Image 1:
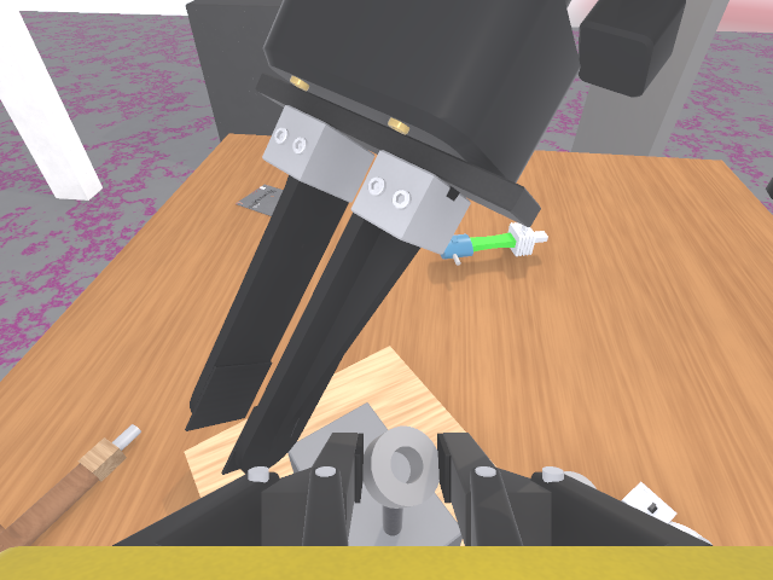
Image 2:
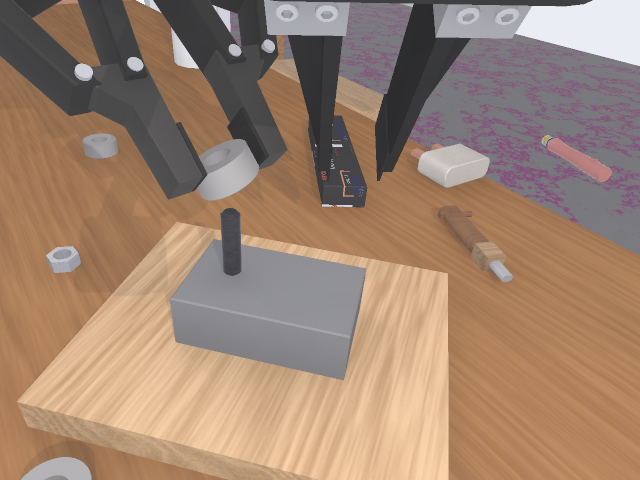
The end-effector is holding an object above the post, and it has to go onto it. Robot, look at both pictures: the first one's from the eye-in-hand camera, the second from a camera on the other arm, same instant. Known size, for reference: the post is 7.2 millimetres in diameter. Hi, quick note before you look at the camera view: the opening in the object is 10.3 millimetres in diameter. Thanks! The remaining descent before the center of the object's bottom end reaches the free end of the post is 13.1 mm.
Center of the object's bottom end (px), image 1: (395, 469)
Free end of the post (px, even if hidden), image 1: (393, 493)
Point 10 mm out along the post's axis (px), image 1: (393, 479)
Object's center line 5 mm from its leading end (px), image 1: (400, 466)
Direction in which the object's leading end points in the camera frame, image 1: [-0.34, 0.46, 0.82]
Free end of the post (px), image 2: (230, 211)
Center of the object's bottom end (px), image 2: (230, 181)
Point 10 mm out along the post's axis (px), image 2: (229, 186)
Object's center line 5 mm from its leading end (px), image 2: (223, 169)
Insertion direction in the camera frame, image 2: [-0.07, 0.82, 0.56]
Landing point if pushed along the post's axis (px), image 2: (231, 213)
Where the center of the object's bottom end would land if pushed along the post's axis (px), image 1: (394, 488)
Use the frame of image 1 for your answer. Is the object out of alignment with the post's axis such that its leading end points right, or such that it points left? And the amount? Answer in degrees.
Left, 20 degrees
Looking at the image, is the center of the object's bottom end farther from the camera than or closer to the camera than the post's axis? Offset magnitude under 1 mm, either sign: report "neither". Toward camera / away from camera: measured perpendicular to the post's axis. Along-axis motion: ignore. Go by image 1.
Farther
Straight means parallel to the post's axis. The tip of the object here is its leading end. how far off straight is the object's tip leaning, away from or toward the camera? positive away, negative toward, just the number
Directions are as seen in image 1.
+18°
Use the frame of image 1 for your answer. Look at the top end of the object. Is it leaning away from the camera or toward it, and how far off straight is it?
Toward the camera, 18 degrees
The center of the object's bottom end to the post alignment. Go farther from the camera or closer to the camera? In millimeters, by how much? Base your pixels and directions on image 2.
Farther, 1.7 mm
